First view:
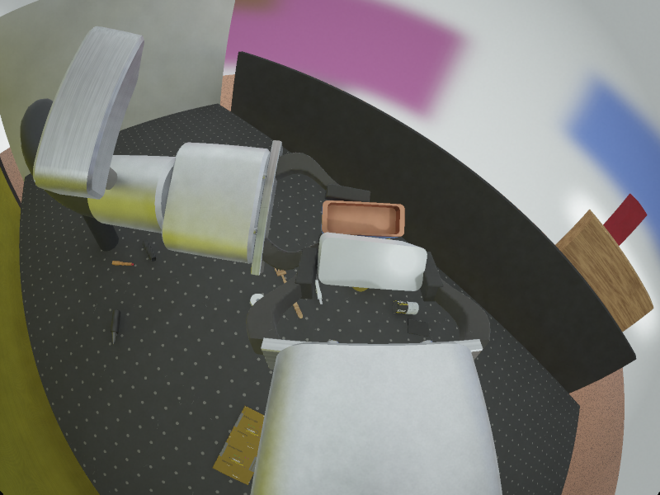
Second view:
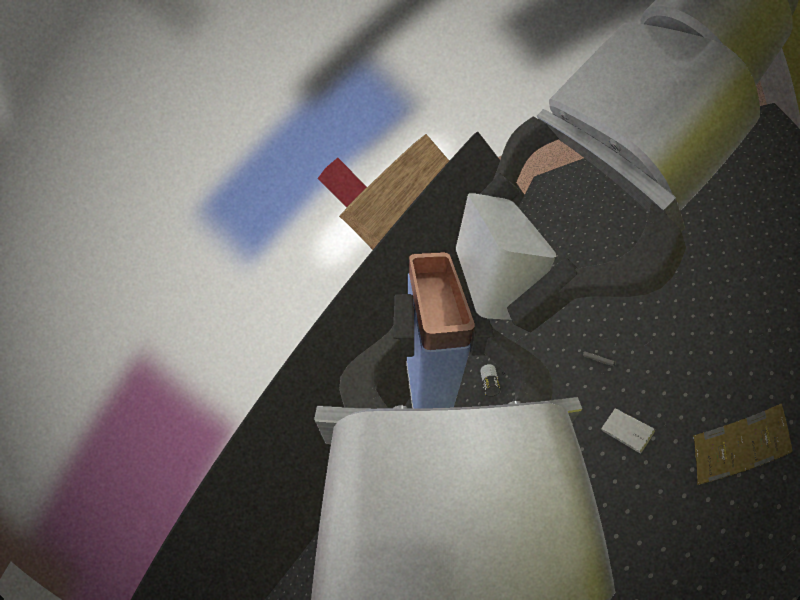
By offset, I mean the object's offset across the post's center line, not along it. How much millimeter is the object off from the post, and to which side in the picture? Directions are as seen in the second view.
22 mm to the right
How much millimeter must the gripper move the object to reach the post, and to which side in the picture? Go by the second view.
22 mm to the left
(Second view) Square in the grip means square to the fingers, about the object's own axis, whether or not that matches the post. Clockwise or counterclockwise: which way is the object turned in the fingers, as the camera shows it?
clockwise
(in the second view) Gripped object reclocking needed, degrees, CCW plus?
+5°
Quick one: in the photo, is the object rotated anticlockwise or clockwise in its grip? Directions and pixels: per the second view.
It's rotated clockwise in its grip.
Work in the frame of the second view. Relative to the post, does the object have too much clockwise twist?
Yes.
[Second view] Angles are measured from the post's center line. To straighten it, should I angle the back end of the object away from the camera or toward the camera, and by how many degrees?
Toward the camera, 6 degrees
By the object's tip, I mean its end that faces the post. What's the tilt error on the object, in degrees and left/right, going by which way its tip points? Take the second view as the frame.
5° left
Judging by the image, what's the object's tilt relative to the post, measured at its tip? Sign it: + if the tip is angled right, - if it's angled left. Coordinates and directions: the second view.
-5°
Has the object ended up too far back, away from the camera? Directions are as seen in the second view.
Yes
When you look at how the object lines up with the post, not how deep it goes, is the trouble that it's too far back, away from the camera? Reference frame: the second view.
Yes
